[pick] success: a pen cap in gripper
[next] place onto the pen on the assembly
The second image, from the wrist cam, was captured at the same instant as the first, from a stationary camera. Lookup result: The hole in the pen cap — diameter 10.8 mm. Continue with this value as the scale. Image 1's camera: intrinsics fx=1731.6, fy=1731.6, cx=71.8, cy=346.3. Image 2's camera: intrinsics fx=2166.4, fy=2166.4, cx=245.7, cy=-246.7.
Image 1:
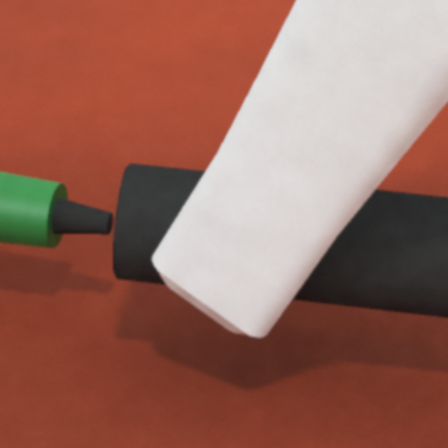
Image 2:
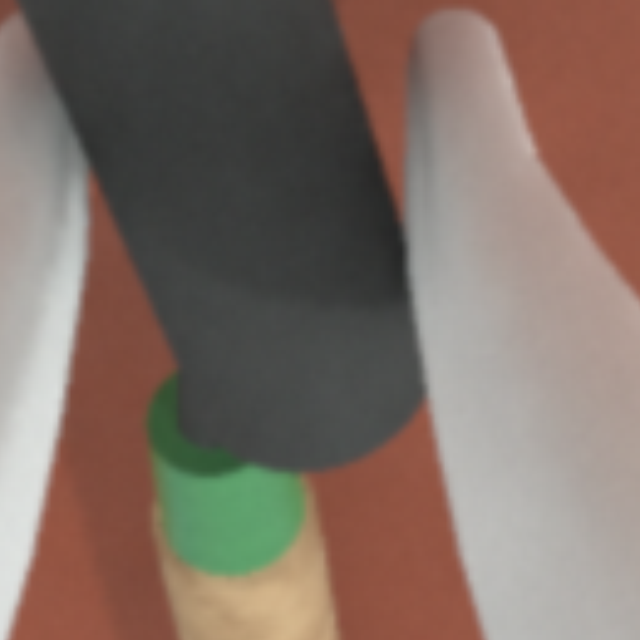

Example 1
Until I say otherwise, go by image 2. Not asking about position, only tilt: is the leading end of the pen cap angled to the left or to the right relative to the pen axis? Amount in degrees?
Right, 8 deg

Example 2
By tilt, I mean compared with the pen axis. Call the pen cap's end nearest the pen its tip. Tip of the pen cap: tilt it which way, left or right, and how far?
8° to the left
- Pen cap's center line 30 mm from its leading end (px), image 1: (369, 248)
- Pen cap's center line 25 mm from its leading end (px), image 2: (202, 64)

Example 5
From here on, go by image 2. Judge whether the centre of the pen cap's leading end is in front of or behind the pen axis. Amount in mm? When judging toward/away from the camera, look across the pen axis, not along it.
In front, 5.2 mm

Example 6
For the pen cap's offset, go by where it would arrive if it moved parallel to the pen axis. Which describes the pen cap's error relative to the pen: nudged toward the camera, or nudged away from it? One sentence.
It's nudged toward the camera.
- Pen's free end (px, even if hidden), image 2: (200, 348)
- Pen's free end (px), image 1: (110, 223)
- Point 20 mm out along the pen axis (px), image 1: (264, 246)
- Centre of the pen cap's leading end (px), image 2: (315, 364)
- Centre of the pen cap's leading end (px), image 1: (122, 220)
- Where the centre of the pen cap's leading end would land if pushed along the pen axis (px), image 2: (321, 402)
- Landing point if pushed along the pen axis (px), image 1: (93, 216)
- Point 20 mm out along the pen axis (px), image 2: (154, 128)

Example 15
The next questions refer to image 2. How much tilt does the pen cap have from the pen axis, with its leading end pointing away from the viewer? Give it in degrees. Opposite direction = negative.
-3
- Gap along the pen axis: 3.7 mm

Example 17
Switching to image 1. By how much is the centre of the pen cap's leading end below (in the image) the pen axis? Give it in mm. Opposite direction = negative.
-0.5
